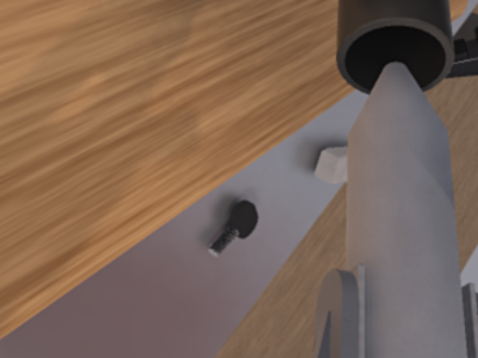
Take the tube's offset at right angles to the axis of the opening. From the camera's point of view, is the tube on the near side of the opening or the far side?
The far side.

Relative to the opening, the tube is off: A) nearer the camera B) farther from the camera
B
